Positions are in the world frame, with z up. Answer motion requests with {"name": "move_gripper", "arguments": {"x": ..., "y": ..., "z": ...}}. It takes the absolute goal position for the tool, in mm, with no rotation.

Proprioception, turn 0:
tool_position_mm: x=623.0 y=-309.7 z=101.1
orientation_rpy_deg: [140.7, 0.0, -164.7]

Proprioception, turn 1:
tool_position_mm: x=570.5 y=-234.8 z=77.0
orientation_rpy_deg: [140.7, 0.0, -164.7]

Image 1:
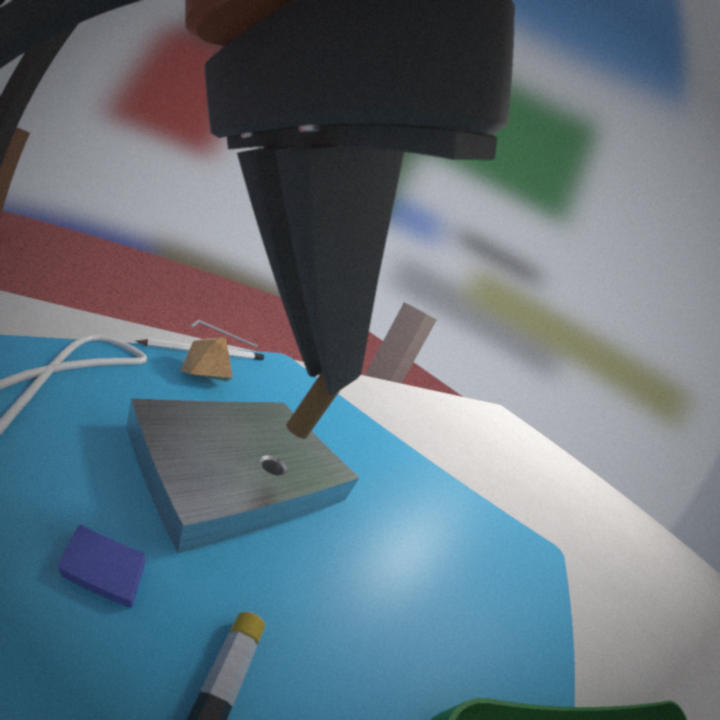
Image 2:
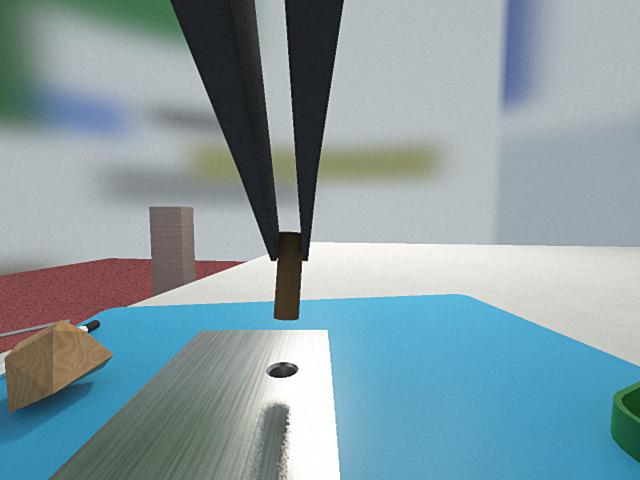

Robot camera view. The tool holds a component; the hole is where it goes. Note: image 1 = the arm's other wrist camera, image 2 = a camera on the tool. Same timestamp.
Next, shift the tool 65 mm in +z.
{"name": "move_gripper", "arguments": {"x": 570.5, "y": -234.8, "z": 142.0}}
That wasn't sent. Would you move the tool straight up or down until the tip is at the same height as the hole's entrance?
{"name": "move_gripper", "arguments": {"x": 570.5, "y": -234.8, "z": 52.6}}
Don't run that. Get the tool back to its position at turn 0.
{"name": "move_gripper", "arguments": {"x": 623.0, "y": -309.7, "z": 101.1}}
